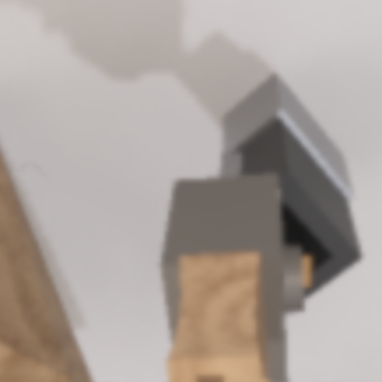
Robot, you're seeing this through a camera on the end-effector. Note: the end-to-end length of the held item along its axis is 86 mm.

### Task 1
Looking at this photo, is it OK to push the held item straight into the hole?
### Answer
No. Tilt the held item's back end 2° to the right, pivoting on its tip. Turn it 36° anticlockwise, as seen from its back end. Shift the held item 11 mm to the right and 12 mm away from the viewer. Then push it straight in.
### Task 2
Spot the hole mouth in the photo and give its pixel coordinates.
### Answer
[298, 238]
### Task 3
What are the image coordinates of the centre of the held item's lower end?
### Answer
[234, 185]
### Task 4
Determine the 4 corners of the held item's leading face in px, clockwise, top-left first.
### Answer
[221, 153], [241, 152], [246, 216], [227, 217]
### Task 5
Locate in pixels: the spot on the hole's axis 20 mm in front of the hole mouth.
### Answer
[306, 291]
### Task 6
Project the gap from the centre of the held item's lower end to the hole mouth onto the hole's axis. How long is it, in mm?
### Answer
0 mm
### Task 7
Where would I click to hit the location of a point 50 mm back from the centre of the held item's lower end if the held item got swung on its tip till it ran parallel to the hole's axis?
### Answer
[239, 334]
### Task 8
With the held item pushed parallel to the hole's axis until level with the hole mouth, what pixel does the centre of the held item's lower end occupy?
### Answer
[234, 184]
